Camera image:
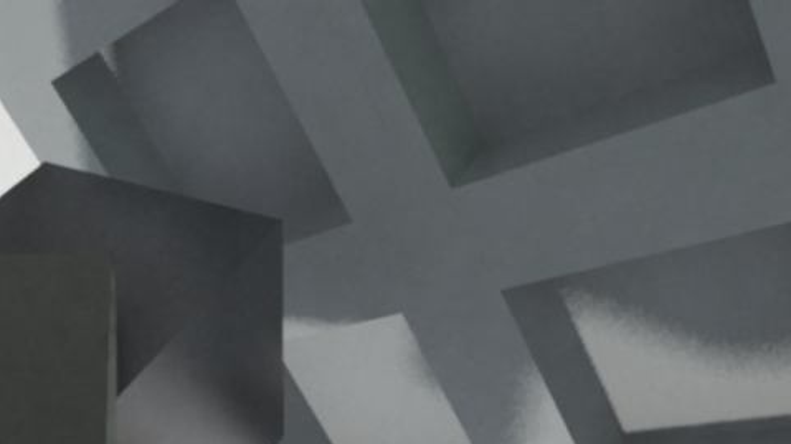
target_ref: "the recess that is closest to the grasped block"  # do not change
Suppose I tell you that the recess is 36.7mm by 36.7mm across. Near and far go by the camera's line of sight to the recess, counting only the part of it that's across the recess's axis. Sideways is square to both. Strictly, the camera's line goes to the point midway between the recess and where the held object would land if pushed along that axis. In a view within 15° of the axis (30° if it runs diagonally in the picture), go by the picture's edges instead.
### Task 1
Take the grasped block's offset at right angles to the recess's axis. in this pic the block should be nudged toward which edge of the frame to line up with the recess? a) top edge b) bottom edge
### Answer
a
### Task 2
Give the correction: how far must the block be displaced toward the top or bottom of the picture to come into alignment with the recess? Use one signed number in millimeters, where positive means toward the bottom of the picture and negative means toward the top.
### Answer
-13.1 mm
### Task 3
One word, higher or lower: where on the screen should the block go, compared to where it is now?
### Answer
higher
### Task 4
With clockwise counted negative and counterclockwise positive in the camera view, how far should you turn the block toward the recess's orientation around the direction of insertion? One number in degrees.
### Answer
+32°
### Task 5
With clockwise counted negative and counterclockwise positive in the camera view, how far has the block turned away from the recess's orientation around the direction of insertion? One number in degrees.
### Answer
-32°
